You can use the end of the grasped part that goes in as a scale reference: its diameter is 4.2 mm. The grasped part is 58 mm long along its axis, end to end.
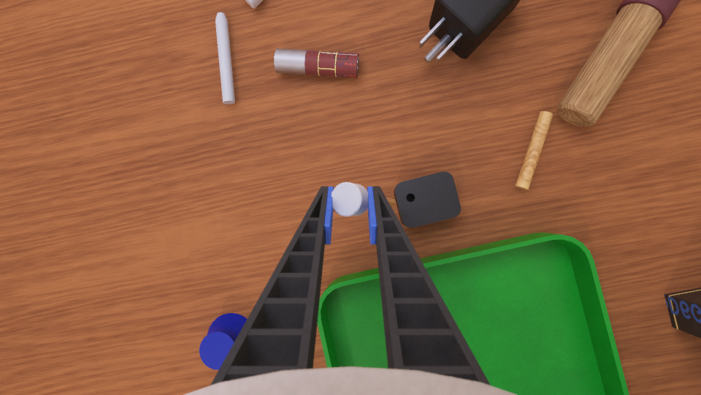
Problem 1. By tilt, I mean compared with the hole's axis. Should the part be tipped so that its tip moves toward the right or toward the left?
Its tip should move toward the left.

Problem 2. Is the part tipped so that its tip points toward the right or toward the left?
Its tip points toward the right.

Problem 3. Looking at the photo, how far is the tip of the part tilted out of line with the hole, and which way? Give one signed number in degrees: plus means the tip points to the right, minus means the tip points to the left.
19°

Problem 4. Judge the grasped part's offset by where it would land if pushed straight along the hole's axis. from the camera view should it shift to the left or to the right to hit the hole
to the right

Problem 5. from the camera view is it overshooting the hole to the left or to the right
to the left

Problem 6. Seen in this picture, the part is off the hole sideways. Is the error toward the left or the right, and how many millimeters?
Toward the left, 10.9 mm

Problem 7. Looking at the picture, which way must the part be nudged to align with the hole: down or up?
Up

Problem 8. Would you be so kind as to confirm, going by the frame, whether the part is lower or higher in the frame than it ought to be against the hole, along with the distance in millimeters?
Lower, 3.0 mm
